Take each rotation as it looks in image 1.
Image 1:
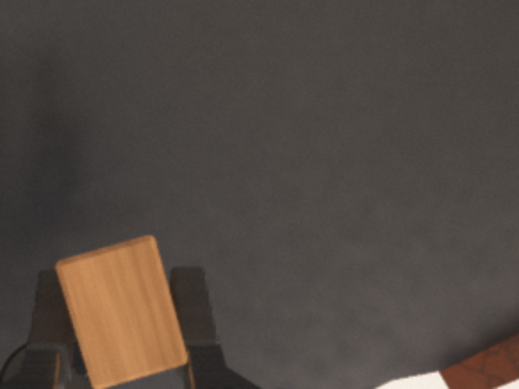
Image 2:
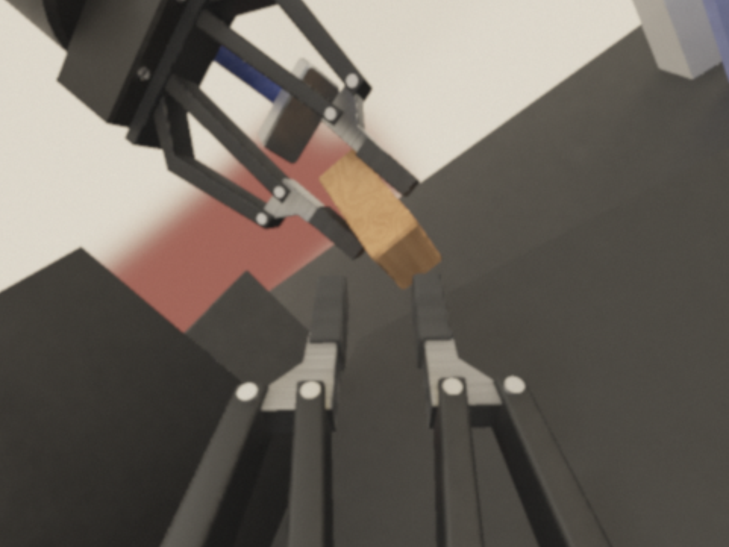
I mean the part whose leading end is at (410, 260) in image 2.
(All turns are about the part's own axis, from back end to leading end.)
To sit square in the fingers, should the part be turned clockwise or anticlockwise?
clockwise
